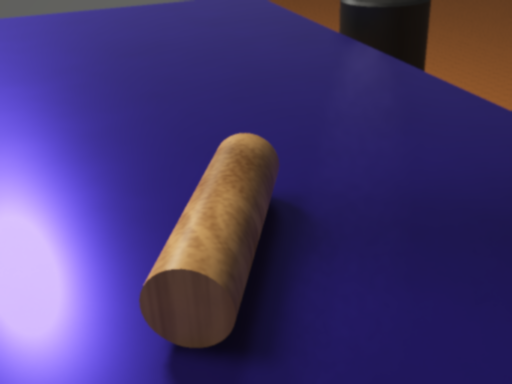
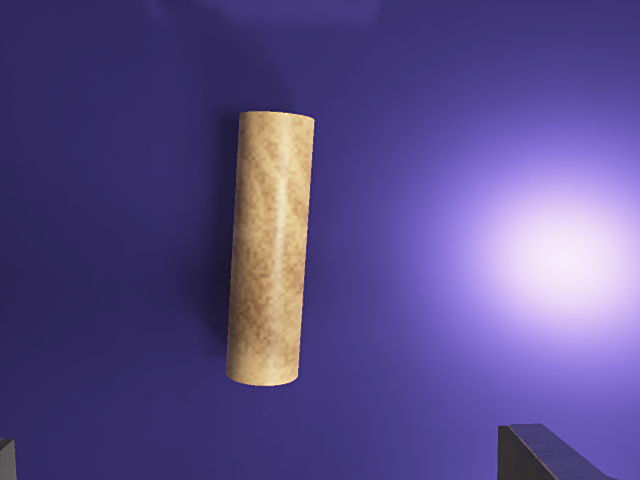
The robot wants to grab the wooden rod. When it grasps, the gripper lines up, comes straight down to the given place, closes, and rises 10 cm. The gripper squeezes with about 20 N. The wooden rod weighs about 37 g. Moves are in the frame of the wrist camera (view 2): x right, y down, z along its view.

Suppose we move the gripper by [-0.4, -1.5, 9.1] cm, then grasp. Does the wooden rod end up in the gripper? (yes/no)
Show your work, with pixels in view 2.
Open fingertips: [136, 336] and [412, 331]
Their height above the table: 1.3 cm
Way in: clear.
The fingers overlap it by 1.5 cm from their tips.
Width at the pads: 2.8 cm
Once gripped, the pads press on it head-on.
Weight: about 37 g
Center of mass: [269, 247], 3.4 cm horizontally from the middle of where it's gripped
The pads can hold that.
Answer: yes

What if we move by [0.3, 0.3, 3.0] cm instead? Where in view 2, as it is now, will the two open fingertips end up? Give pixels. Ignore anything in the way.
[87, 439] and [473, 429]

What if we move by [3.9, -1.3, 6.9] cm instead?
[239, 353] and [545, 346]
